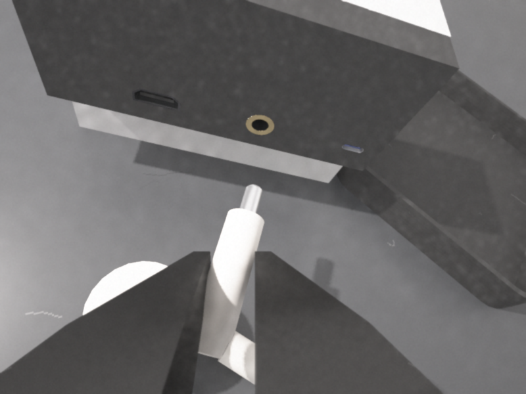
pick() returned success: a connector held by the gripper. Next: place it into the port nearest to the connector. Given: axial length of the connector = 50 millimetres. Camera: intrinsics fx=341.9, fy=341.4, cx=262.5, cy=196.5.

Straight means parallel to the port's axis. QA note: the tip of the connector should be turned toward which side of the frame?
Left
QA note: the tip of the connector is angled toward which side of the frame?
Right
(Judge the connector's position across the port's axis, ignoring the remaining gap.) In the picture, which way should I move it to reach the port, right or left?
left
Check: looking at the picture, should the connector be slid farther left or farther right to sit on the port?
Farther left
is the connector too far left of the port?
no
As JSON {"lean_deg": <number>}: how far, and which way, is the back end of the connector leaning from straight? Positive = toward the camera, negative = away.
{"lean_deg": -2}
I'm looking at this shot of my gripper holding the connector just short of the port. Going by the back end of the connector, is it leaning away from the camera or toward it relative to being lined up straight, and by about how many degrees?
Away from the camera, 2°
